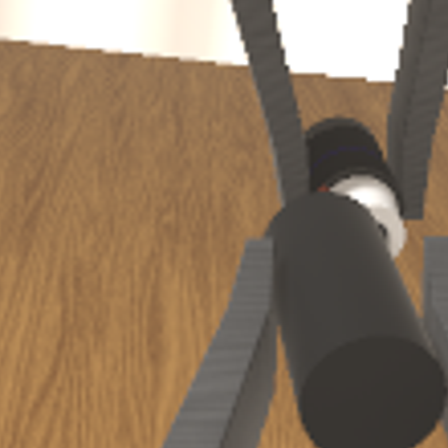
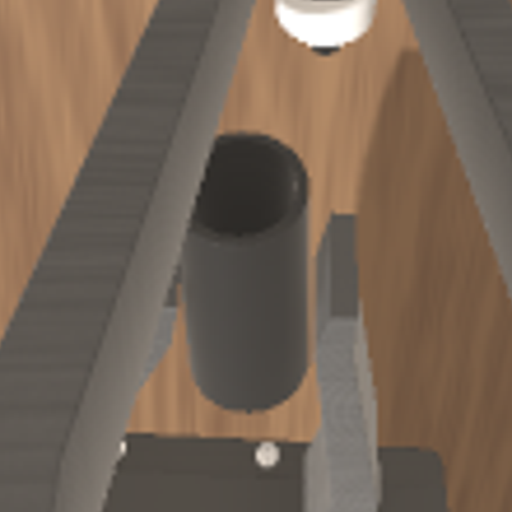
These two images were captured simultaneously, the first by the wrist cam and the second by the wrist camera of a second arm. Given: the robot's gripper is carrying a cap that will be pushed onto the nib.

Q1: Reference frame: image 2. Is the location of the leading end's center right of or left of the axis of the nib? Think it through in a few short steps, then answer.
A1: Leading end at (240, 186), nib at (325, 43)
Gap along the axis ≈ 17.3 mm
Pushed straight on, it lands at (236, 110)
Its miss has a component of 90.0 px left
Scale that way ≈ 7.13 px/mm
Offset = 90.0 / 7.13 = 12.6 mm
Answer: Left
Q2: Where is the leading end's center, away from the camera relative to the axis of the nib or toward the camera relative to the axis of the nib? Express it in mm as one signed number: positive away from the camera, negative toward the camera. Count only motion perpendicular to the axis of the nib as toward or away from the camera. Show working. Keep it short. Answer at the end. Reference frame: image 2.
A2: Image 2: leading end at (240, 186), nib at (325, 43)
Image 1: leading end at (321, 246), nib at (376, 256)
Let g be the gap along the axis, d the offset away from image 2's camera, and s the offset to the right in image 2
s ≈ -12.6 mm
In image 2 it looks 20.5 mm out along the axis: 0.65 g - 0.76 d - 0.03 s = 20.5
In image 1 it looks -4.9 mm out along the axis: 0.49 g + 0.81 d + 0.31 s = -4.9
Solving: g = 17.3 mm, d = -11.7 mm
Answer: -11.7
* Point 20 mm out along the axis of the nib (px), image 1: (398, 310)
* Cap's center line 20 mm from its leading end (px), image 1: (341, 305)
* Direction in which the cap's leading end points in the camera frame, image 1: [-0.17, -0.41, 0.90]
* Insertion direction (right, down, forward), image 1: [-0.16, -0.42, 0.90]
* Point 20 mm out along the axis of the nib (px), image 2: (324, 129)
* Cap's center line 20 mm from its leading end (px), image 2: (244, 265)
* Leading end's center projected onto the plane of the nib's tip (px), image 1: (307, 202)
